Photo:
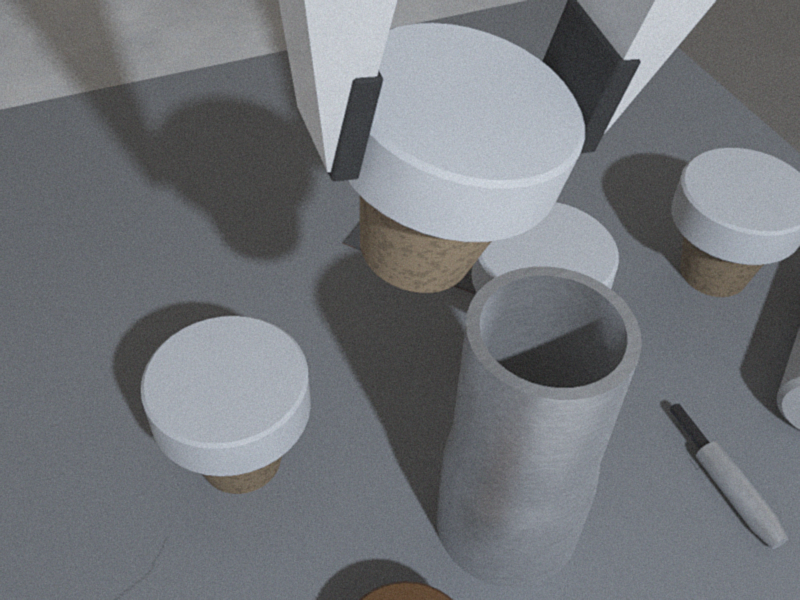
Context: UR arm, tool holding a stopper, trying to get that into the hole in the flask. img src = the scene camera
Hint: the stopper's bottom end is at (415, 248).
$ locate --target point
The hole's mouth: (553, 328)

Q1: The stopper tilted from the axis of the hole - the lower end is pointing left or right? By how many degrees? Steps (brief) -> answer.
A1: Lower end at (415, 248)
30 mm back along its center line: (450, 146)
If it were straight, that would be at (421, 138)
The difference has a component of 30.3 px right
At about 5.12 px/mm, that's 30.3 / 5.12 = 5.9 mm
Its tail end leans asin(5.9 / 30) = 11° that way, so its lower end points left
Answer: 11° left
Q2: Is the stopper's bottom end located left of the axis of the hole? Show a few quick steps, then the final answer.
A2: Lower end at (415, 248), hole at (553, 328)
Gap along the axis ≈ 13.9 mm
Pushed straight in, it lands at (412, 291)
Its miss has a component of 144.5 px left
Scale that way ≈ 4.4 px/mm
Offset = 144.5 / 4.4 = 32.8 mm
Answer: Yes
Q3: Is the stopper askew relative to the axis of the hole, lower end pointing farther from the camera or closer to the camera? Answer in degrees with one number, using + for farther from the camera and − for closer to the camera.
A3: 1
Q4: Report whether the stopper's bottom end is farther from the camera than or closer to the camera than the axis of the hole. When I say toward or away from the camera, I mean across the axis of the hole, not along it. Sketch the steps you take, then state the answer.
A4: Lower end at (415, 248), hole at (553, 328)
Gap along the axis ≈ 13.9 mm
Pushed straight in, it lands at (412, 291)
Its miss has a component of 16.8 px farther from the camera
Scale that way ≈ 3.26 px/mm
Offset = 16.8 / 3.26 = 5.2 mm
Answer: Farther
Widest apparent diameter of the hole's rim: 149 px
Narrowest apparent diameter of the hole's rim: 109 px
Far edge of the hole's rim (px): (557, 276)
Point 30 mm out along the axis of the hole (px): (576, 231)
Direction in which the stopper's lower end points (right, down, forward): [-0.22, 0.61, 0.76]
